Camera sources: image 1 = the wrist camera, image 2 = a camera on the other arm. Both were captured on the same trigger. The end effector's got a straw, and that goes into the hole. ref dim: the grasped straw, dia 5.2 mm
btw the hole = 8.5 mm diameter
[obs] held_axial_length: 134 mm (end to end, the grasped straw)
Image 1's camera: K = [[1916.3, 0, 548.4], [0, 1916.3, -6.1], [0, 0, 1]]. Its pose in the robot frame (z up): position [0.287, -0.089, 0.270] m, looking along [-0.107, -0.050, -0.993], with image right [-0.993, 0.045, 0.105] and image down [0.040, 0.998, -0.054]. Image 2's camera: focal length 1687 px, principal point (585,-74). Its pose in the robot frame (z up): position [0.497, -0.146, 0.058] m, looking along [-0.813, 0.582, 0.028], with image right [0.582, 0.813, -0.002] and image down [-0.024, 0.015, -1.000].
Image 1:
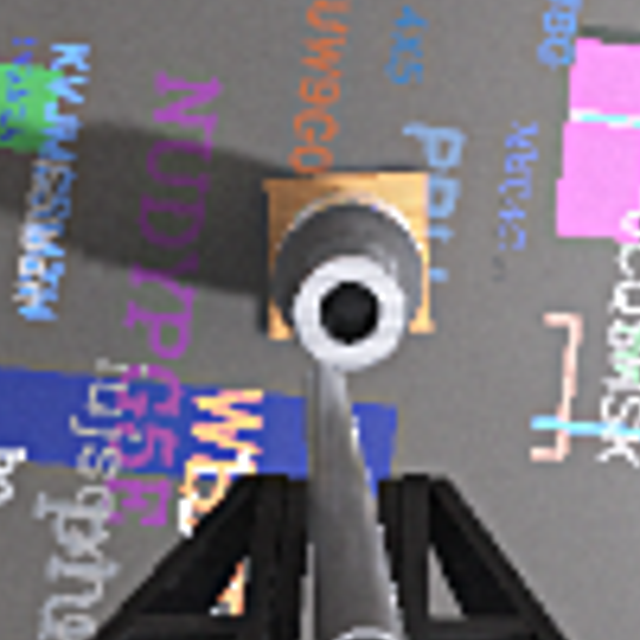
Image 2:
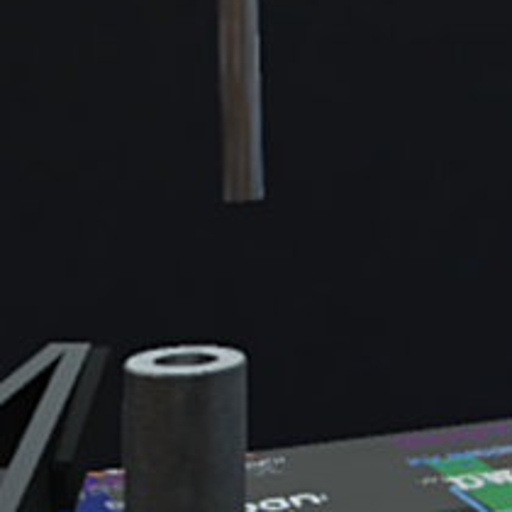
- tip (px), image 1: (324,384)
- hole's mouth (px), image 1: (349,312)
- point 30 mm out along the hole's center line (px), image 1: (350,340)
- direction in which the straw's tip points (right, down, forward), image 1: [-0.13, 0.08, 0.99]
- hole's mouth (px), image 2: (185,359)
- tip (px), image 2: (242,198)
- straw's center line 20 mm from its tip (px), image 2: (237,44)
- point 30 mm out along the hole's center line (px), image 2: (186,127)
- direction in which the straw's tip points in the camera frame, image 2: [0.04, 1.00, -0.04]
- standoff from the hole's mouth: 0.0207 m
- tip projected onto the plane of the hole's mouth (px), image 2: (242,358)
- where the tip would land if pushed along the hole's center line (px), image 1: (325,361)

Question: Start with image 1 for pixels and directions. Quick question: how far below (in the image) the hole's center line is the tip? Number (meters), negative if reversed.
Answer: 0.0064

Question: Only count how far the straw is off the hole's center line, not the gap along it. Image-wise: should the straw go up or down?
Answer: Up
